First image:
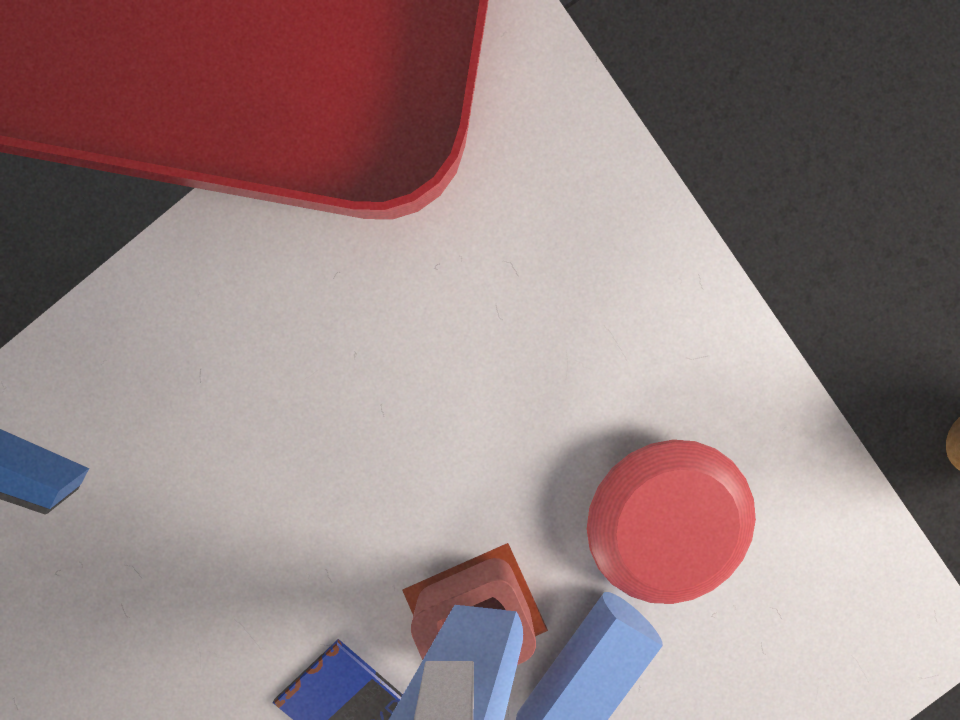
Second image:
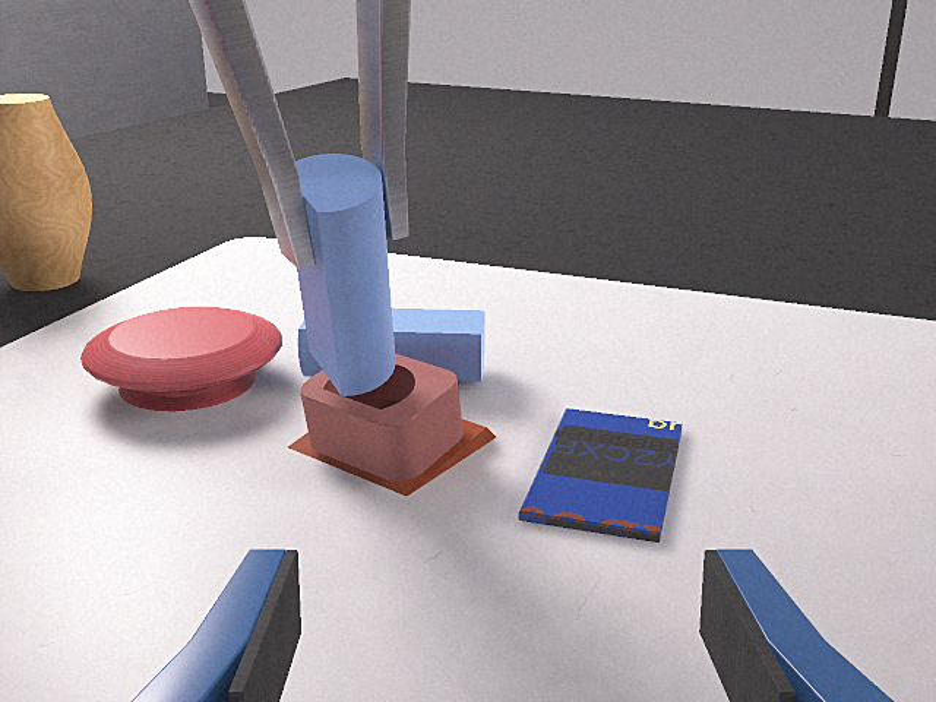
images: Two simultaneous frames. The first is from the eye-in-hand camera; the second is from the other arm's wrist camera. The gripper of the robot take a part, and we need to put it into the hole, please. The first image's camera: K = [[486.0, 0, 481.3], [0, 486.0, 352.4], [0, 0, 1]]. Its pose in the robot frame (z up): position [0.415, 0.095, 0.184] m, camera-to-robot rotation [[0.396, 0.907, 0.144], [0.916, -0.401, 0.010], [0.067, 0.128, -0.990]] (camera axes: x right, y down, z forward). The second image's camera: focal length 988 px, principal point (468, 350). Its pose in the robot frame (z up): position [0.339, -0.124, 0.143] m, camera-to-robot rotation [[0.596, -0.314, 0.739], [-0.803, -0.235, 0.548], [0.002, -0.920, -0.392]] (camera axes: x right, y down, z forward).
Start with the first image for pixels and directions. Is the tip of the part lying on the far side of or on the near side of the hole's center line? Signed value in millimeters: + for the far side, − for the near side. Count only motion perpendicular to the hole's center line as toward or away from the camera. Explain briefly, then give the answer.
The first image: tip at (485, 630), hole at (473, 628)
The second image: tip at (349, 363), hole at (369, 386)
Let g be the gap along the axis, d the offset away from the first image's camera, and s the offset to the right in the first image
s ≈ 4.0 mm
In the first image it looks 0.5 mm out along the axis: 0.48 g + 0.87 d - 0.02 s = 0.5
In the second image it looks 7.5 mm out along the axis: 0.86 g + 0.18 d + 0.49 s = 7.5
Solving: g = 7.1 mm, d = -3.3 mm
Final answer: -3.3

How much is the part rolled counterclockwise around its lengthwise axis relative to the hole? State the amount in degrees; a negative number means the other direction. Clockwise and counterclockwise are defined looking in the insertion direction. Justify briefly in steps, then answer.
Across its tip, its midline runs from (448, 625) to (523, 634)
Matched to the hole, that would run from (451, 641) to (519, 618)
So it's rolled about 24° clockwise
Final answer: -24

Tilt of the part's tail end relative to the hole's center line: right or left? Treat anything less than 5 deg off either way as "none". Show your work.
Tip at (485, 630)
10 mm back along its center line: (478, 645)
If it were straight, that would be at (485, 647)
The difference has a component of 6.6 px left
At about 3.03 px/mm, that's 6.6 / 3.03 = 2.2 mm
Its tail end leans asin(2.2 / 10) = 13° that way, so its tip points right
Final answer: Left

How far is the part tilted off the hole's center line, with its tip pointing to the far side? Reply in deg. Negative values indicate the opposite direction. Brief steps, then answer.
Tip at (485, 630)
10 mm back along its center line: (478, 645)
If it were straight, that would be at (485, 647)
The difference has a component of 1.1 px to the near side
At about 3.05 px/mm, that's 1.1 / 3.05 = 0.4 mm
Its tail end leans asin(0.4 / 10) = 2° that way, so its tip points to the far side
Final answer: 2
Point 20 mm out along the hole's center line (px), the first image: (473, 663)
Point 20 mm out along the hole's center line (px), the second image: (359, 326)
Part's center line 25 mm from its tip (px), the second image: (341, 295)
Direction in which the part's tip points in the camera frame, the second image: [0.01, 0.74, 0.67]
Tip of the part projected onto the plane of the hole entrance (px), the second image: (352, 384)
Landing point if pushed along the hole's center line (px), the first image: (484, 619)
